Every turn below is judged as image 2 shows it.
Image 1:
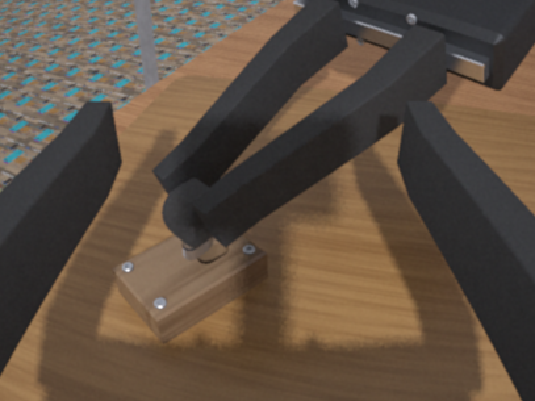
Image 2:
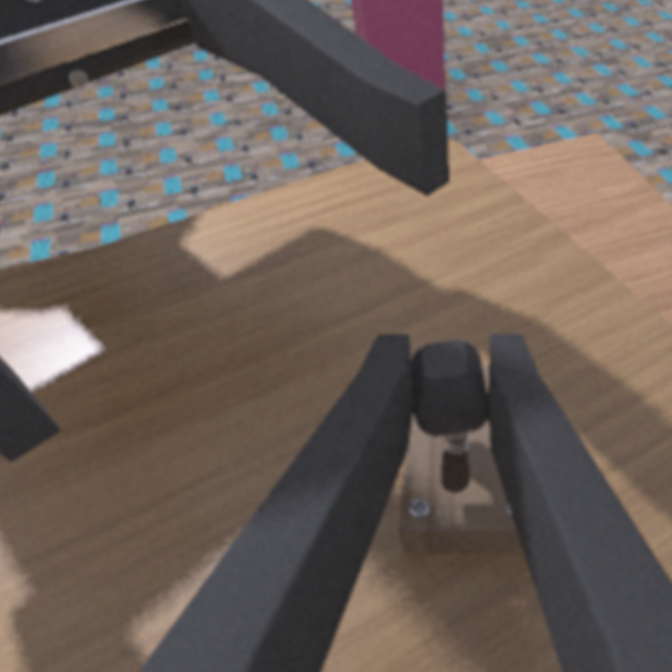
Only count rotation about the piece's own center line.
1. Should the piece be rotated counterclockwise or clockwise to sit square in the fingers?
Clockwise
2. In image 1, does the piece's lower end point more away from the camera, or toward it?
Away
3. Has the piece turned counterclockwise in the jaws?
Yes
